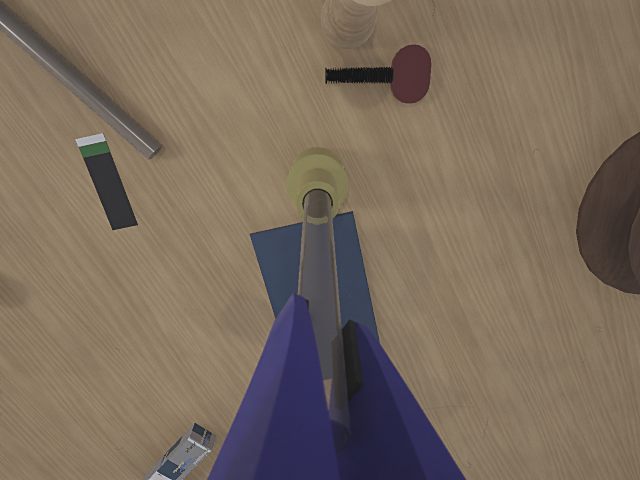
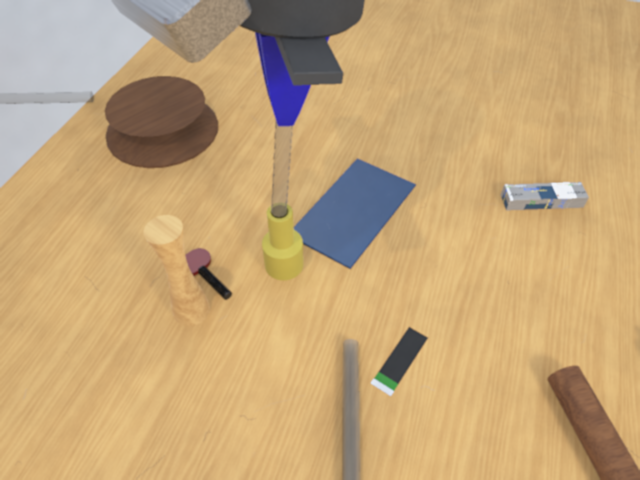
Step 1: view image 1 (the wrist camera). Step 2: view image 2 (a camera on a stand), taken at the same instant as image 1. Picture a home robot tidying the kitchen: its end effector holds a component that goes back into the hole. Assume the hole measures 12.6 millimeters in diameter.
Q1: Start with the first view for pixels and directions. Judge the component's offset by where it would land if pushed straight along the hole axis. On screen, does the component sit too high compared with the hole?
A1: Yes

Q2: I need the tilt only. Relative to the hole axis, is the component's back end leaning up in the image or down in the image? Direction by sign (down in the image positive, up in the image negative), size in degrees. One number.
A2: 8
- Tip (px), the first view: (317, 202)
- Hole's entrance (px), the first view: (317, 203)
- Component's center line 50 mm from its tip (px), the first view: (318, 267)
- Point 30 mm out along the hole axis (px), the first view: (317, 226)
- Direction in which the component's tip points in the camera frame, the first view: [-0.01, -0.47, 0.88]
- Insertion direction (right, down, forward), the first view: [-0.01, -0.34, 0.94]
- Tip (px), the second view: (278, 211)
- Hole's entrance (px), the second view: (279, 211)
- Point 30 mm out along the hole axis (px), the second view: (276, 180)
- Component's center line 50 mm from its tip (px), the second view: (282, 152)
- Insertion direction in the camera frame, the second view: [0.00, 0.63, 0.78]
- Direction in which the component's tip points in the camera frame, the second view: [-0.10, 0.70, 0.71]
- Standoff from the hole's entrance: 0.8 mm
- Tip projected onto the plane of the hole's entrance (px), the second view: (278, 212)
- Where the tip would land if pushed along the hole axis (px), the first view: (317, 201)

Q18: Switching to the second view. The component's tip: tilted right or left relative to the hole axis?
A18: Left

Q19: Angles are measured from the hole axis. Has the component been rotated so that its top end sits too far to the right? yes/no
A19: yes
